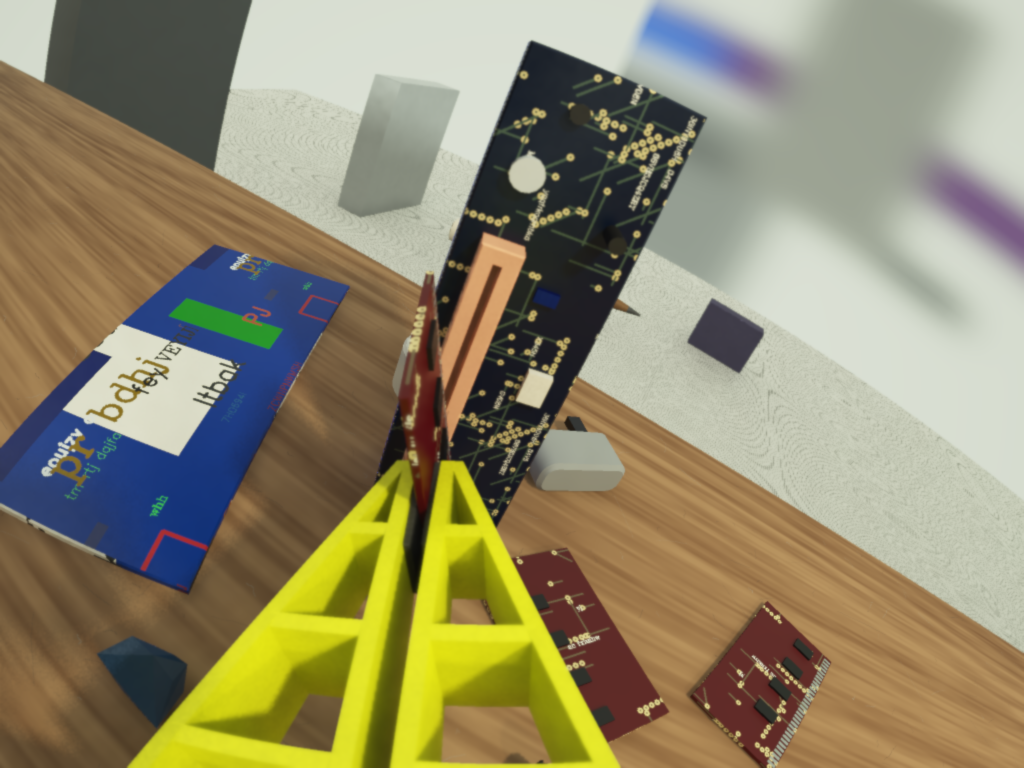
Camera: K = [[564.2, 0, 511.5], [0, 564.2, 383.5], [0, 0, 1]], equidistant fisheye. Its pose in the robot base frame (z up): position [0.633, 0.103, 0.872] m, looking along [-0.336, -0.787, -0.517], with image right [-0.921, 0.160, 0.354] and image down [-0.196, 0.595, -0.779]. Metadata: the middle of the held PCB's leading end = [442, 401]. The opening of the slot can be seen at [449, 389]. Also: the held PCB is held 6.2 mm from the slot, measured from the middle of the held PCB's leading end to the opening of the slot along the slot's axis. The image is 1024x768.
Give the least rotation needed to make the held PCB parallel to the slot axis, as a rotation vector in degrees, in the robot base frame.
[4, -1, -3]
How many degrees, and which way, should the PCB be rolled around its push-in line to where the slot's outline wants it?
21° clockwise.
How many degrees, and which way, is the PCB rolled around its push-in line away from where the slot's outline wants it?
21° counterclockwise.
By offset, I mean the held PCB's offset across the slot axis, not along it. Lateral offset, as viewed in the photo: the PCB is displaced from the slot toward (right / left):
Left
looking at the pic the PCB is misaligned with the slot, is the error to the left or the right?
to the left
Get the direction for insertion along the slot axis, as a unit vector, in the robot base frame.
[-0.18, -0.98, 0.00]
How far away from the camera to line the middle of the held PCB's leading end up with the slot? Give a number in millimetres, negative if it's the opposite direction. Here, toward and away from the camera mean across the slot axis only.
0.5
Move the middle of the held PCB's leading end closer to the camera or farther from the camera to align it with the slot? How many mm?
farther, 0.5 mm
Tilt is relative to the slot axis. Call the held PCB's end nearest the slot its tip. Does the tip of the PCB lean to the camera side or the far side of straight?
It leans to the camera side, by 4°.
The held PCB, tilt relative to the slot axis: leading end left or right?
left
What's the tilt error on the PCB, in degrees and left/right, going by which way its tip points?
3° left
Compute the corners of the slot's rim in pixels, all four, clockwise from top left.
[491, 267], [501, 270], [418, 483], [411, 481]
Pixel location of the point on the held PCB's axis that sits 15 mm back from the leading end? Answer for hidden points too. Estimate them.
[437, 445]
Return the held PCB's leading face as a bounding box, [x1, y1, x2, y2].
[426, 276, 454, 492]
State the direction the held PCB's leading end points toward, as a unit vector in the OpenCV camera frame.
[-0.02, -0.62, 0.79]
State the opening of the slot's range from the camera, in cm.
13.9 cm
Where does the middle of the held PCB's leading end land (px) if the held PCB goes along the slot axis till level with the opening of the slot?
[444, 386]
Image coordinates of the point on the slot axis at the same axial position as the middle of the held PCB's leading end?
[446, 404]
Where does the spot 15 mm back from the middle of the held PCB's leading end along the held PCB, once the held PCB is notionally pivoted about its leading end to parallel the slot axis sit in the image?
[434, 441]
